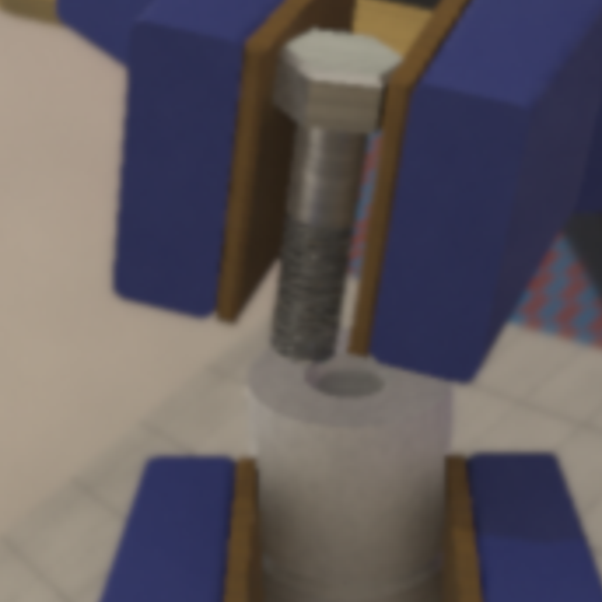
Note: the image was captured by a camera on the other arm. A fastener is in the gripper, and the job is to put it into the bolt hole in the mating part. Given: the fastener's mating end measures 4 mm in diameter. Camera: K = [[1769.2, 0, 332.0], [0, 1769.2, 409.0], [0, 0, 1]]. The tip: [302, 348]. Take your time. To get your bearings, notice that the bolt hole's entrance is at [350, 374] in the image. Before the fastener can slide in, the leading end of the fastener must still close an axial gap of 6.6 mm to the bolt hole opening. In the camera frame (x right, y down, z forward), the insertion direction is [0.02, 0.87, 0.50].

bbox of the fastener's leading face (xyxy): [268, 330, 337, 367]
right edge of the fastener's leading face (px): [337, 352]
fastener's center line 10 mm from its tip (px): [325, 189]
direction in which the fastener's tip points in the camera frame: [-0.13, 0.84, 0.53]
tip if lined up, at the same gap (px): [348, 279]
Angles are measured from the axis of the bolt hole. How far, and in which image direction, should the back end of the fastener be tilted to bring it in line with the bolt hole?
8° to the left
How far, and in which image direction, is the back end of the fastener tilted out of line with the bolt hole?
8° to the right
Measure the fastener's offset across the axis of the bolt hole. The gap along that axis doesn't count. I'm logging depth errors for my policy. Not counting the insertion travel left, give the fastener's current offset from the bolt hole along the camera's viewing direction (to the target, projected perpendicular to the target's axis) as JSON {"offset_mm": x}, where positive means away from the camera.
{"offset_mm": -8.8}
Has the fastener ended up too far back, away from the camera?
No
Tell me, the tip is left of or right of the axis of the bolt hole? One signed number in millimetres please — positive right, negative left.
-2.8
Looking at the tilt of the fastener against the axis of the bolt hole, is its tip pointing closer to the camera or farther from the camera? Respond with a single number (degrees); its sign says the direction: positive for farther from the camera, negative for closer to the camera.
2
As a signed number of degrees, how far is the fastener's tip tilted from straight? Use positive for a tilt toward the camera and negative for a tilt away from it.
-2°
